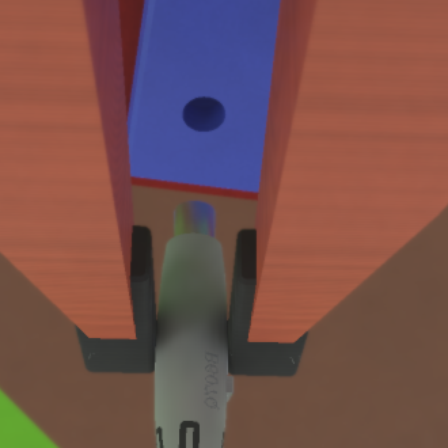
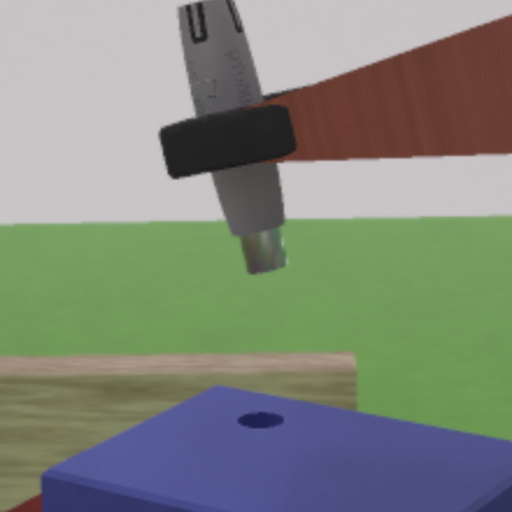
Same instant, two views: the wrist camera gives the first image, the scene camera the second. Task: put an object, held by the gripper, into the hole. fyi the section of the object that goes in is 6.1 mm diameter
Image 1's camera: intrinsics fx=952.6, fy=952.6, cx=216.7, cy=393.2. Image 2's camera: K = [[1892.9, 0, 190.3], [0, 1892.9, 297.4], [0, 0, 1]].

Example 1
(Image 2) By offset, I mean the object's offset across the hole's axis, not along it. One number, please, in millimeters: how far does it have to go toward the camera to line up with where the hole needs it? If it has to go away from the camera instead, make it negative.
+1.3 mm
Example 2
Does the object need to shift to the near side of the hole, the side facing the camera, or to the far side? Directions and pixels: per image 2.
near
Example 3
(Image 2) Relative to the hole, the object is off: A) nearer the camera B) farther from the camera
B
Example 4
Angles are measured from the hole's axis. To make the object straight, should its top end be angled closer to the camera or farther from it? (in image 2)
It should be angled closer to the camera.
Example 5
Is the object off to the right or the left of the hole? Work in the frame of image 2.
It's off to the right.
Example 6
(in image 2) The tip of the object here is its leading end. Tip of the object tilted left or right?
Right
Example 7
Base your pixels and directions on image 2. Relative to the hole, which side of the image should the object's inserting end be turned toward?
Left
